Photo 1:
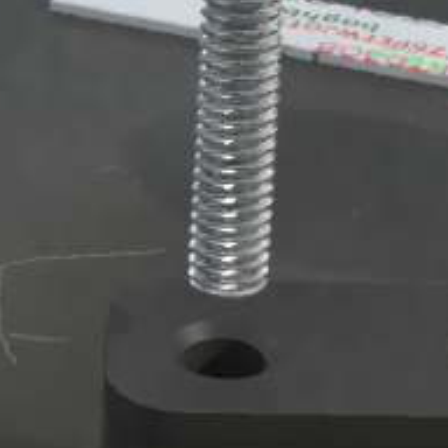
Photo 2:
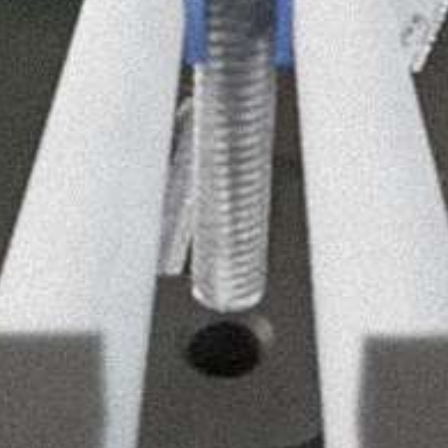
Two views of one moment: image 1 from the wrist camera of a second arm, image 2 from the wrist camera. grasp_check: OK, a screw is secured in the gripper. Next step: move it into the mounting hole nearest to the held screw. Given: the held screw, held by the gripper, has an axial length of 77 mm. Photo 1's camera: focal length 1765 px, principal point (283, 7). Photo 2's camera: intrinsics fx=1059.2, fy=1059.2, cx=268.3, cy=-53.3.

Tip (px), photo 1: (227, 282)
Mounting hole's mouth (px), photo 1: (224, 348)
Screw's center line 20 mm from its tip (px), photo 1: (234, 156)
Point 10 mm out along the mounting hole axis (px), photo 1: (228, 290)
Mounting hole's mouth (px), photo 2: (225, 340)
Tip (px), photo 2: (228, 286)
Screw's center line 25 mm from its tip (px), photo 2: (232, 164)
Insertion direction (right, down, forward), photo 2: [-0.03, 0.91, 0.42]
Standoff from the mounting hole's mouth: 11.5 mm
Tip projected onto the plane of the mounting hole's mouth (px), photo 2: (227, 339)
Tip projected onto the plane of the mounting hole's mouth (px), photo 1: (222, 349)
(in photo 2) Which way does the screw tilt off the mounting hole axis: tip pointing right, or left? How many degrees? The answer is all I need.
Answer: 1° left
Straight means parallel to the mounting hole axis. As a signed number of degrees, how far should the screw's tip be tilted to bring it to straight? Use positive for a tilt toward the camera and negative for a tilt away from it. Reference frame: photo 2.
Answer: +3°
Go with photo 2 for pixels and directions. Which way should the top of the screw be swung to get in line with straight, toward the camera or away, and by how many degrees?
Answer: Away from the camera, 3°
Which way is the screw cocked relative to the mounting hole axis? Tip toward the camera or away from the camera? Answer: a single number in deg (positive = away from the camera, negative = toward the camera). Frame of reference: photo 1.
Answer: -3
